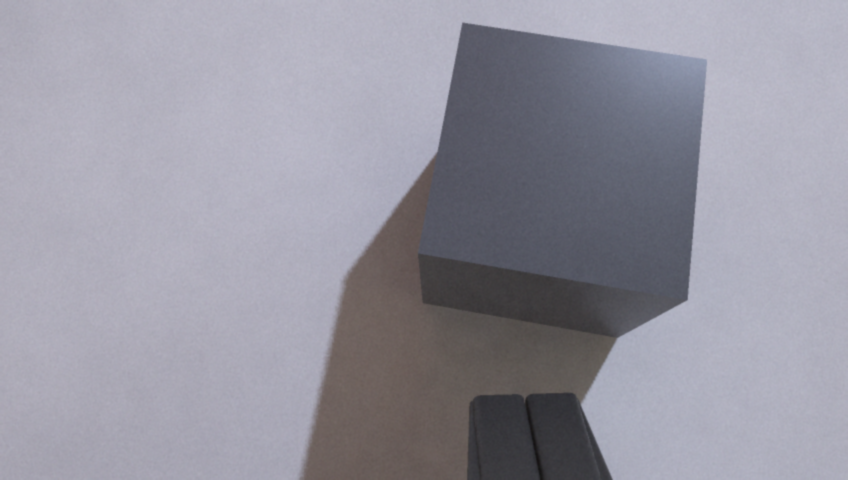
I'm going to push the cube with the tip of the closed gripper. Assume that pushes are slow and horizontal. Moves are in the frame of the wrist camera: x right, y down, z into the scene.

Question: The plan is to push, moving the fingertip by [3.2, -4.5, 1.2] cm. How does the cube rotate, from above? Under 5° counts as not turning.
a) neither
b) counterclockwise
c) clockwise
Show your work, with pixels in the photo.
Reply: The push goes from [522, 425] to [664, 198].
In the photo, it goes mostly up.
The center of mass is at [547, 195]. Projected to the push's height, it's at [555, 178].
The push's line passes right of the center of mass.
Pushing up, right of the center of mass, turns it counterclockwise.
Answer: b

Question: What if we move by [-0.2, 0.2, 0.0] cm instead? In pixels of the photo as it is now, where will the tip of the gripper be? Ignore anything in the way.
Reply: [511, 435]

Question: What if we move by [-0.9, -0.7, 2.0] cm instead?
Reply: [470, 370]
